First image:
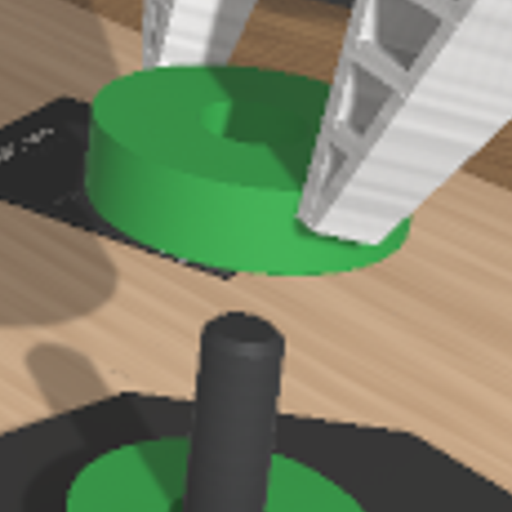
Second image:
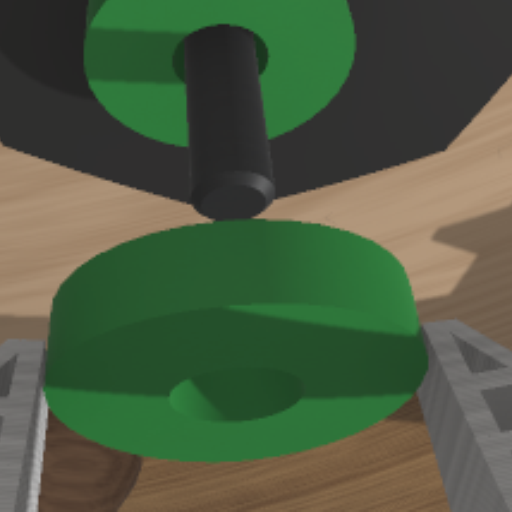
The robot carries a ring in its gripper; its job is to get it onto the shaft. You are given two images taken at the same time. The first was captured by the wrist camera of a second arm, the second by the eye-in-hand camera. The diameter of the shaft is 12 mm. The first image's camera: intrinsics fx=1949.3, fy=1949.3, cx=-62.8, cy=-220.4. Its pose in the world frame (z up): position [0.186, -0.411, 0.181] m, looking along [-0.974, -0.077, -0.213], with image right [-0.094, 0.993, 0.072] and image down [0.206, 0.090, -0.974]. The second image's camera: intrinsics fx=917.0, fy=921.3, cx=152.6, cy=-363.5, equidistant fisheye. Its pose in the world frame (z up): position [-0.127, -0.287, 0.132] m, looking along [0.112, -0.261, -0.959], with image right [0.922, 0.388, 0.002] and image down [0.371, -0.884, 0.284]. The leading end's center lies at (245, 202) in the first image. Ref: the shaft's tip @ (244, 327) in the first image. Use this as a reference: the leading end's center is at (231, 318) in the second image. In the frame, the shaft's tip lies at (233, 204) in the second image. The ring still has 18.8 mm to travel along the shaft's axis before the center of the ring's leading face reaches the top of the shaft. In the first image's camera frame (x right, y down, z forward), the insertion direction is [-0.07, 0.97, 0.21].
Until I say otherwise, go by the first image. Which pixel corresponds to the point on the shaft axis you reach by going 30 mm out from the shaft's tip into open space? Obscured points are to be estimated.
(267, 131)
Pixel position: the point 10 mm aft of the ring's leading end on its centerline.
(252, 136)
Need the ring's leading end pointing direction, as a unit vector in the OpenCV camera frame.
[-0.07, 0.97, 0.21]
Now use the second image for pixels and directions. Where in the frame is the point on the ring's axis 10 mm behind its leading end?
(236, 382)
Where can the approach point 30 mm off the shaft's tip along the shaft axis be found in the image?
(249, 385)
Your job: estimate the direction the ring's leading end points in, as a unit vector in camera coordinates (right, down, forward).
[0.00, -0.28, 0.96]
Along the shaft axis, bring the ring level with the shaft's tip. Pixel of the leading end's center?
(223, 210)
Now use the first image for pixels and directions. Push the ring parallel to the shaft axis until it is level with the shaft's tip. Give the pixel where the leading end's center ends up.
(231, 323)
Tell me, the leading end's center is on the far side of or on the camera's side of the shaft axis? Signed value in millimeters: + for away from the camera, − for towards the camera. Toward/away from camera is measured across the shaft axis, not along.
+0.6
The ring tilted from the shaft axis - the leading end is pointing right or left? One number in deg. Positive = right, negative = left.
0
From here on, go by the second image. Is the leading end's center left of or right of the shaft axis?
Left
